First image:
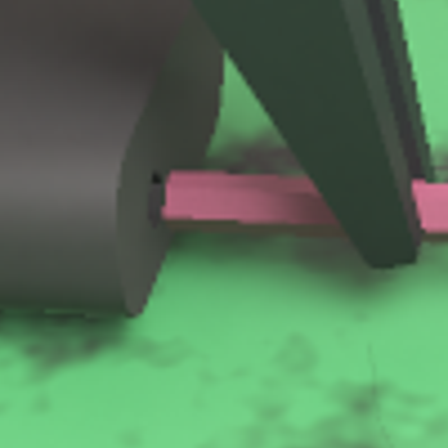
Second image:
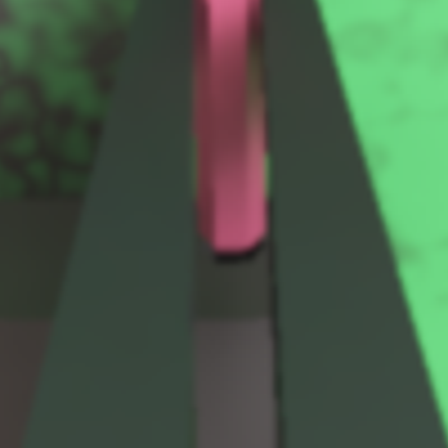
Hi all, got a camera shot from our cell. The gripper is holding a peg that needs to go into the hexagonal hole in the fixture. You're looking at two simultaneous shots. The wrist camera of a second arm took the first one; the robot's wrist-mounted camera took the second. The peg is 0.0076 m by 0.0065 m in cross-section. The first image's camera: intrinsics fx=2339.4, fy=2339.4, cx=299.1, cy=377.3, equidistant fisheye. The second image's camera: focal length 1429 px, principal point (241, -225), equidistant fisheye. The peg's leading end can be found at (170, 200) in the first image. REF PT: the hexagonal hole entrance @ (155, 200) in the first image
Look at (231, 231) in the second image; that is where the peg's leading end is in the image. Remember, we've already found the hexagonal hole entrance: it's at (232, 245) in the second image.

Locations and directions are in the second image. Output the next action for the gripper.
It's lined up and straight, so slide it straight in.
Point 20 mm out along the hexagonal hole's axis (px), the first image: (309, 207)
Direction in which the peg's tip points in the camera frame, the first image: [-0.98, -0.06, 0.18]
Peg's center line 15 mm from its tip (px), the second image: (229, 120)
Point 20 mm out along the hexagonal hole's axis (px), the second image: (229, 97)
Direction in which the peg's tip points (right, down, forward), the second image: [0.01, 0.96, 0.29]
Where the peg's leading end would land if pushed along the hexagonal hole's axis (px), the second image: (232, 245)
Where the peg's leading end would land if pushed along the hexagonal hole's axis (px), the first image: (155, 200)
